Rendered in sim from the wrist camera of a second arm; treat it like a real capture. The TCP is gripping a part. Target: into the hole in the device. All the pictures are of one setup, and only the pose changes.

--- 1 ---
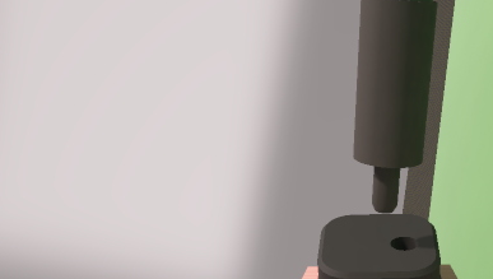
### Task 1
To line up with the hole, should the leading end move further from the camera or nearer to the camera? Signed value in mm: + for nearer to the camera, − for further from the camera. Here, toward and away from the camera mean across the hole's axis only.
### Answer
-2
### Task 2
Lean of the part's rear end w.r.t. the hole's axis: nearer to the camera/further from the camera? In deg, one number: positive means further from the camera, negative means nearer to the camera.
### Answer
8
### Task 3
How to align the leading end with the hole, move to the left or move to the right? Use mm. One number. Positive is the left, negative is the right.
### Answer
-5
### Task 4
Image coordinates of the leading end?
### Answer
(384, 210)

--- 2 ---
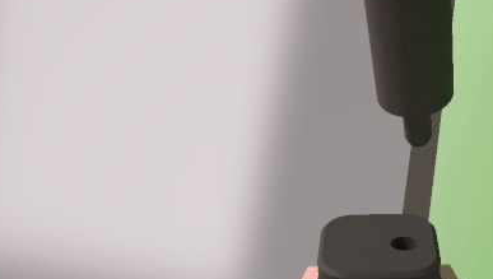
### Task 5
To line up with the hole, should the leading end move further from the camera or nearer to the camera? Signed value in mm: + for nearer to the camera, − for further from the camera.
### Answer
-2
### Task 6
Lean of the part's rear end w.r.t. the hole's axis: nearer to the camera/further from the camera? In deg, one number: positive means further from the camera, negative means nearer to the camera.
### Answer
-19
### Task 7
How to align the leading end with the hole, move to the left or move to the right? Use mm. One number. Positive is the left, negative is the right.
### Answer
3
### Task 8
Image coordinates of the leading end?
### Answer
(418, 140)
